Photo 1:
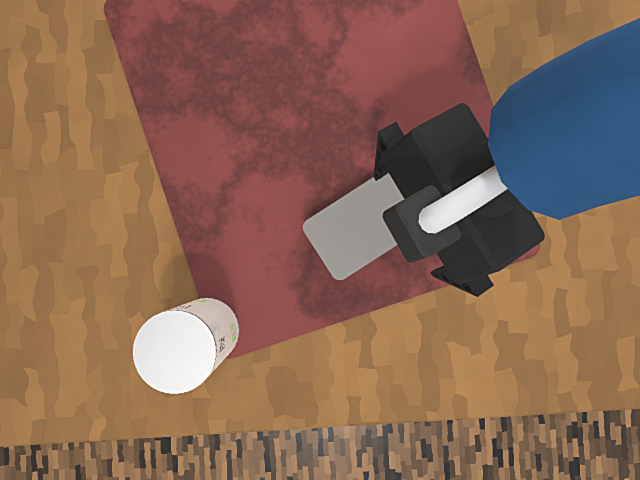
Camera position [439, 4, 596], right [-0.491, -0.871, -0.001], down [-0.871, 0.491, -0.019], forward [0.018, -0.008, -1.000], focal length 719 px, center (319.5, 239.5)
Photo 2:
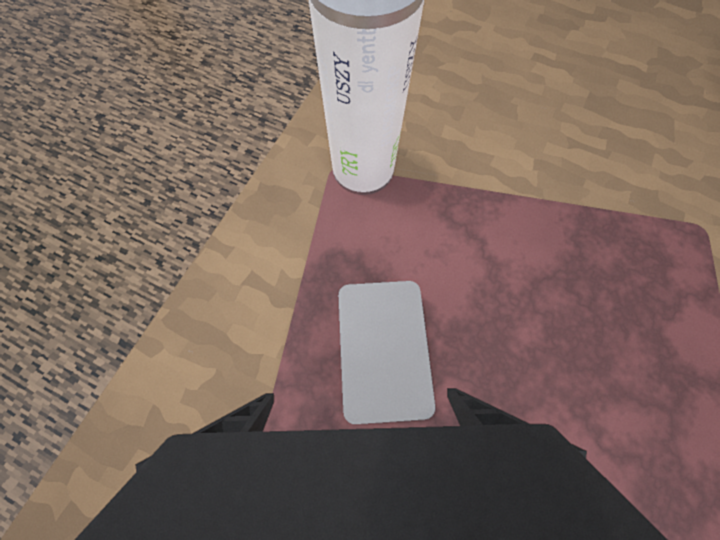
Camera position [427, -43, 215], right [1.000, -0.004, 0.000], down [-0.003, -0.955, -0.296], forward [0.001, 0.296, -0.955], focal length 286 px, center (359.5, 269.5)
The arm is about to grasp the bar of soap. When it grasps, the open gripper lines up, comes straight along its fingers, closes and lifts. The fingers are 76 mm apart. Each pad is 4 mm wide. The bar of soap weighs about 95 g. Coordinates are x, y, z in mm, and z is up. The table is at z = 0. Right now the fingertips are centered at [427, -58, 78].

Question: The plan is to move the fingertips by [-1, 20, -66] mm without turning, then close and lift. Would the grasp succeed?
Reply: No.

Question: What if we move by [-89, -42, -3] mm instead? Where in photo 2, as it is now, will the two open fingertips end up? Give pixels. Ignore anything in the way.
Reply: [49, 509] and [237, 503]

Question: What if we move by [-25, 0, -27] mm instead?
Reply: [240, 390] and [384, 386]

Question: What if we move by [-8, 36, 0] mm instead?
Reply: [264, 315] and [423, 311]

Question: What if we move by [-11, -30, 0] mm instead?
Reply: [242, 477] and [428, 472]

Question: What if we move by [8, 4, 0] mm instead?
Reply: [292, 387] and [463, 382]

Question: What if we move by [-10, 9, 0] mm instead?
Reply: [254, 375] and [423, 371]

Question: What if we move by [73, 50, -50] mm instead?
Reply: [413, 304] and [528, 301]

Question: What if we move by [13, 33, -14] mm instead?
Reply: [312, 325] and [457, 321]
